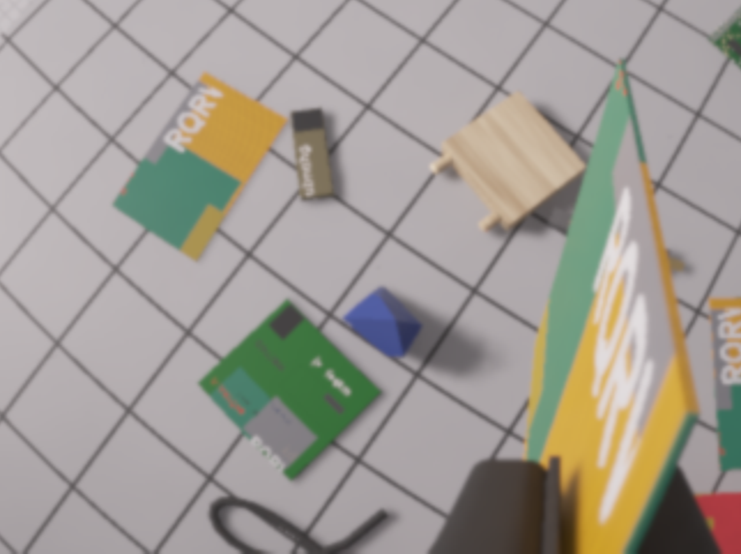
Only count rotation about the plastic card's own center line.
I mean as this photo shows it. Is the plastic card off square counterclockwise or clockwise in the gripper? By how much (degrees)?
clockwise, 14°
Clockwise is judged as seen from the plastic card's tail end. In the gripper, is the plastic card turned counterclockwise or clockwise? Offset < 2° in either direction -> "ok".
clockwise
